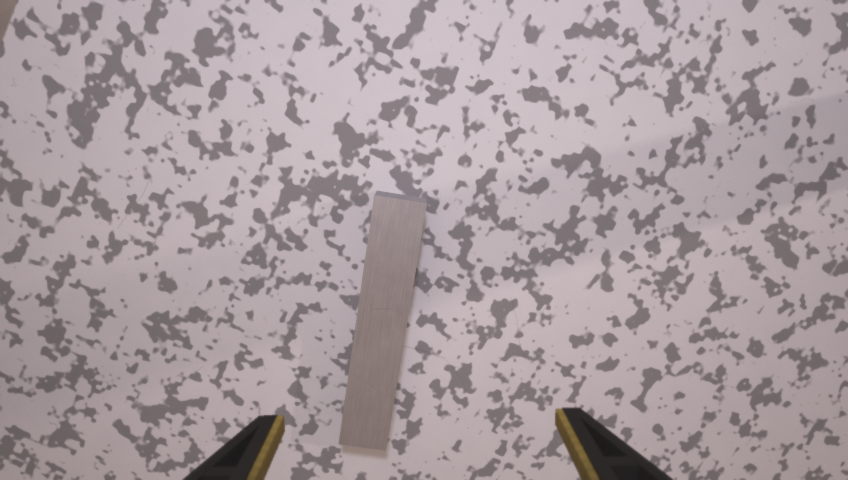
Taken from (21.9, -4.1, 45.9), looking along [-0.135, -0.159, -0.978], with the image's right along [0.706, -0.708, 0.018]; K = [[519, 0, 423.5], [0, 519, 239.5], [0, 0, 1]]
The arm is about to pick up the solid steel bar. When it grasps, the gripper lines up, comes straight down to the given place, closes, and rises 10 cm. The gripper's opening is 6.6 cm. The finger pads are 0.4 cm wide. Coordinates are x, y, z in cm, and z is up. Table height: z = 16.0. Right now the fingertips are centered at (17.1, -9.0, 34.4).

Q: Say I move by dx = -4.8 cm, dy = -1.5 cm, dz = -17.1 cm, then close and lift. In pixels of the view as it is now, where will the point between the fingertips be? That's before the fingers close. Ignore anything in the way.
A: (377, 329)

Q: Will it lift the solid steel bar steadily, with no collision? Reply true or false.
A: true
